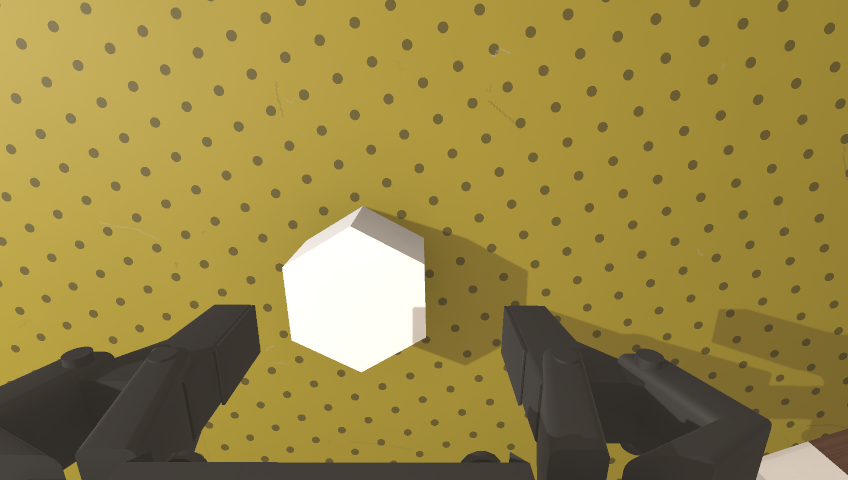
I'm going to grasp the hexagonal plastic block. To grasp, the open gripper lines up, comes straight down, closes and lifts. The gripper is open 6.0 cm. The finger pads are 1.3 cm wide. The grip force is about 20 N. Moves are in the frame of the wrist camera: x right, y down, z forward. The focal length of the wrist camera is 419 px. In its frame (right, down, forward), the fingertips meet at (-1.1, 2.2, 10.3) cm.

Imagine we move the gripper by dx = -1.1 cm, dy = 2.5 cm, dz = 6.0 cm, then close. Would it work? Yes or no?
No

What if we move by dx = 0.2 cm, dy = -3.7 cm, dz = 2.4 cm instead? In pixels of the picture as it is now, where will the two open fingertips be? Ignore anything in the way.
(296, 189) and (494, 190)

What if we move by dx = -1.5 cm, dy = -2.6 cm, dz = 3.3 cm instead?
(251, 227) and (436, 228)

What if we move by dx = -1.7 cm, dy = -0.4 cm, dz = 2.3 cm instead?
(231, 299) and (431, 300)

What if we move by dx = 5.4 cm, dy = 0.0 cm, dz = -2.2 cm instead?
(492, 352) and (802, 353)

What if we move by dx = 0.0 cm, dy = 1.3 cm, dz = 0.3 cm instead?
(263, 378) and (500, 379)

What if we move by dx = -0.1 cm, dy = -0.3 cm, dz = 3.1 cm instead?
(293, 299) and (480, 300)

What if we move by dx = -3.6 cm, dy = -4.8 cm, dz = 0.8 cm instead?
(133, 139) and (361, 140)

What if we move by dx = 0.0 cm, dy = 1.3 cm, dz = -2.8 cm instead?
(196, 433) and (531, 434)
